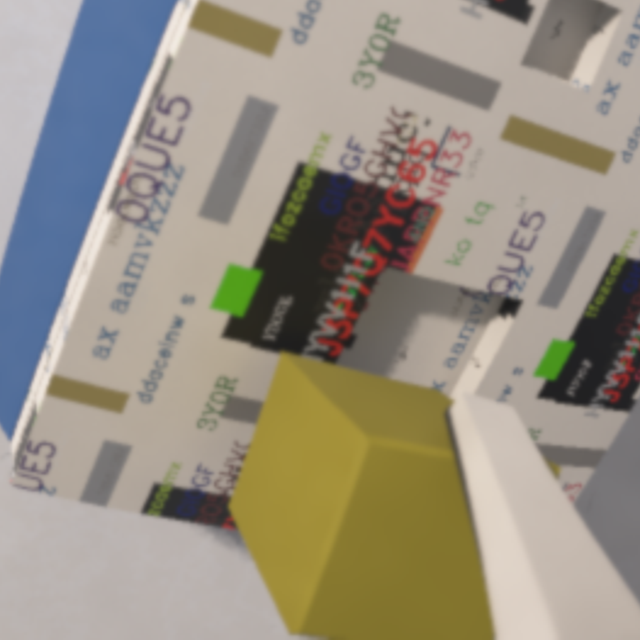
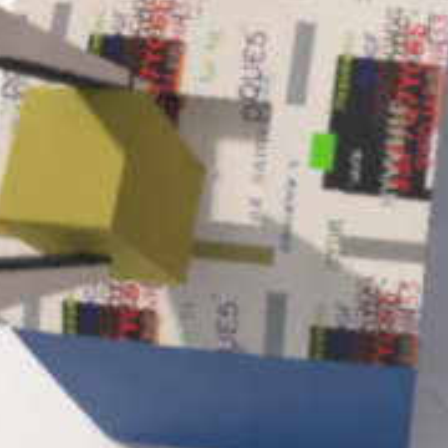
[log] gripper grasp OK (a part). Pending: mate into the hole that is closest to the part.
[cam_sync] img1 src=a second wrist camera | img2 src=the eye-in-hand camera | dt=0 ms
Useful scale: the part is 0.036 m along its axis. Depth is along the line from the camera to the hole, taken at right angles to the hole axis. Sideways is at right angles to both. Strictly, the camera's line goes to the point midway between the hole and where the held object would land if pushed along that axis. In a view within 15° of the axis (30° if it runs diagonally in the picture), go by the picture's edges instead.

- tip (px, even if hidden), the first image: [333, 447]
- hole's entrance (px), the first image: [420, 355]
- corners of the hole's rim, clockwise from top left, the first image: [383, 266], [524, 300], [452, 430], [313, 408]
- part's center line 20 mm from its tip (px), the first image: [382, 502]
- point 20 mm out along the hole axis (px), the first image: [478, 436]
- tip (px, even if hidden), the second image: [142, 222]
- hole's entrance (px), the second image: [207, 157]
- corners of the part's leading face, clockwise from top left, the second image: [104, 164], [203, 171], [184, 283], [82, 274]
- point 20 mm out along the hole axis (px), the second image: [183, 152]
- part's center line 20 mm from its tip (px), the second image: [102, 187]
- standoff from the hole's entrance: 7.2 mm
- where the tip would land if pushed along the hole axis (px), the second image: [152, 221]
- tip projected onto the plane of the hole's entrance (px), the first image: [319, 417]
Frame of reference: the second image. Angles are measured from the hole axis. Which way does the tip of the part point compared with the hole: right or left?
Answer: Right
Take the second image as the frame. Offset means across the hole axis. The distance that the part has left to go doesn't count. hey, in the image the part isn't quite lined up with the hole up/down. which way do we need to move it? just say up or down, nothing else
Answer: up
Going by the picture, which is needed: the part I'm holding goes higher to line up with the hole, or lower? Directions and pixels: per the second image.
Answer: higher
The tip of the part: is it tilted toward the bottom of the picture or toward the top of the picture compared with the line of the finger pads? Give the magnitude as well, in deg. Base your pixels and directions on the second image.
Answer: down, 17.8°
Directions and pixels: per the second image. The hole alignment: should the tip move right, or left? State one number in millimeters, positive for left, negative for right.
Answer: -11.9
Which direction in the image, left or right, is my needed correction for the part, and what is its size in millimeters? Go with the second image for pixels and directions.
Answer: Right, 11.9 mm
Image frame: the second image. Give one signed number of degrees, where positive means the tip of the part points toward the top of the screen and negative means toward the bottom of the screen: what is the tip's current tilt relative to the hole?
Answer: -18.5
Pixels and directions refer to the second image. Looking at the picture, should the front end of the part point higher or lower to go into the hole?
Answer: higher
